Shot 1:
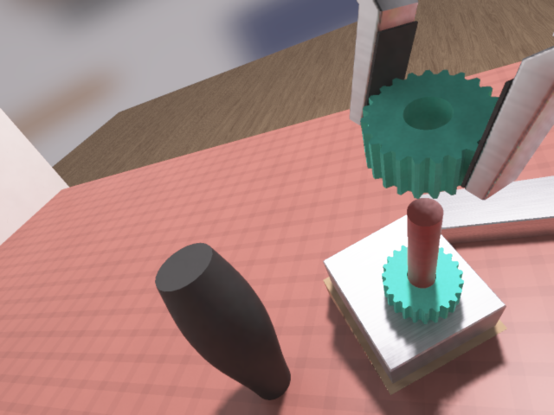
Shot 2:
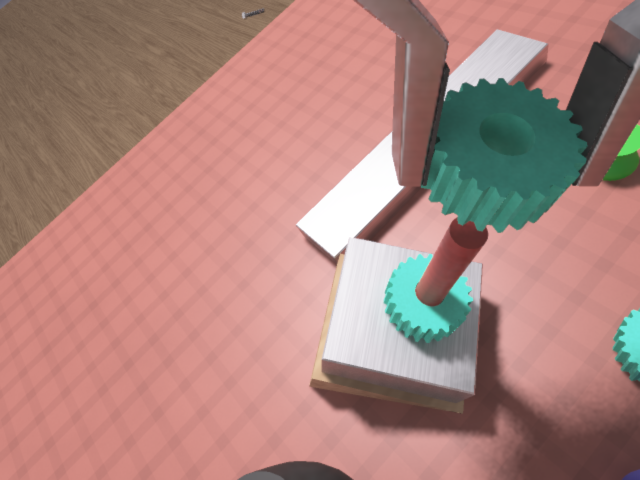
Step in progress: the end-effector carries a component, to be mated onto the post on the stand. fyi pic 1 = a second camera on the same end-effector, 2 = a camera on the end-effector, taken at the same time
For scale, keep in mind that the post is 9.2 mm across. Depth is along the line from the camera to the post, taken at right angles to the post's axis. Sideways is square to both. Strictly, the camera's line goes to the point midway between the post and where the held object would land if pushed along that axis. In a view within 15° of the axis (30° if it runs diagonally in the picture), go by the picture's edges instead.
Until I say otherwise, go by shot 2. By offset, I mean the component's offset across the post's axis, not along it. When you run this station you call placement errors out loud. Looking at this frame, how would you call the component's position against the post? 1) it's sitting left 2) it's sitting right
1
